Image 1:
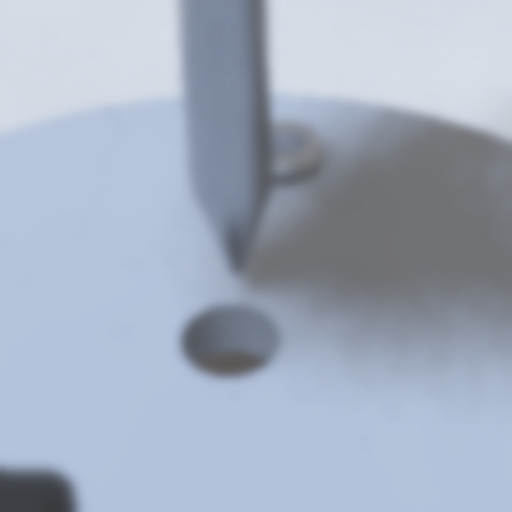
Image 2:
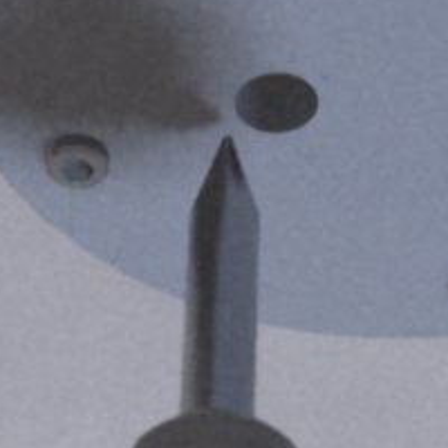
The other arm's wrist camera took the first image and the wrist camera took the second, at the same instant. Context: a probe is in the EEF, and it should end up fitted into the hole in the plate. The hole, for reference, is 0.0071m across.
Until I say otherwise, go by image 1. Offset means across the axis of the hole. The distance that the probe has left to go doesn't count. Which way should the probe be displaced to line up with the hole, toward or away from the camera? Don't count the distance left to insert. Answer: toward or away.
toward
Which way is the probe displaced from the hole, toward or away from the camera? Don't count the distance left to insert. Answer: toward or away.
away
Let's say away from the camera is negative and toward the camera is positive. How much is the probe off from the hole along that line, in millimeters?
-4.5 mm
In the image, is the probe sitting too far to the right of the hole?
Yes
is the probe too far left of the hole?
no
